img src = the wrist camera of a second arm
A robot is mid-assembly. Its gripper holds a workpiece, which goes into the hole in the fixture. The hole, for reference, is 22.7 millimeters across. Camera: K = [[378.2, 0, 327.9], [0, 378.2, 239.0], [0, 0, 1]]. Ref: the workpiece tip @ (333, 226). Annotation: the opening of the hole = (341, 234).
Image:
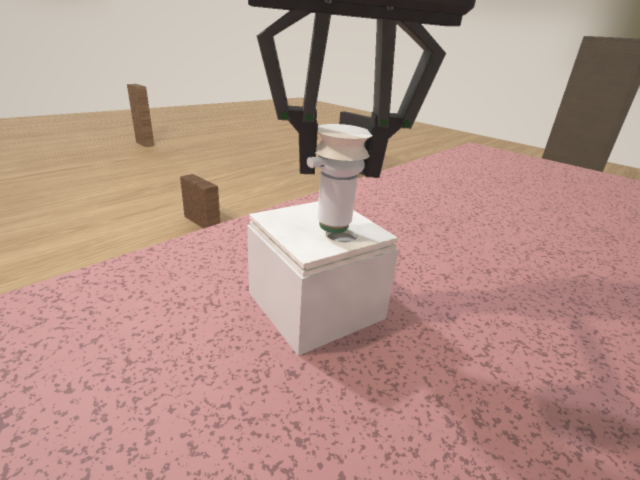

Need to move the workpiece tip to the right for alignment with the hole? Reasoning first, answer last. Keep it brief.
Lower end at (333, 226), hole at (341, 234)
Gap along the axis ≈ 6.4 mm
Pushed straight in, it lands at (333, 234)
Its miss has a component of 8.7 px to the left
Scale that way ≈ 1.34 px/mm
Offset = 8.7 / 1.34 = 6.5 mm
Answer: Yes
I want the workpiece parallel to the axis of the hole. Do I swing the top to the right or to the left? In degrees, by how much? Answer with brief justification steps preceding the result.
Lower end at (333, 226)
50 mm back along its center line: (340, 160)
If it were straight, that would be at (339, 160)
The difference has a component of 0.9 px to the right
At about 1.48 px/mm, that's 0.9 / 1.48 = 0.6 mm
Its top leans asin(0.6 / 50) = 1° that way, so its lower end points to the left
Answer: Left, 1°
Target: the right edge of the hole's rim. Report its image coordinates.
(356, 236)
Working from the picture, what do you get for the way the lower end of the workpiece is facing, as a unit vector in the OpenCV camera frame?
[-0.08, 0.87, 0.49]
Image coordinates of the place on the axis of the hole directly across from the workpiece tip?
(342, 226)
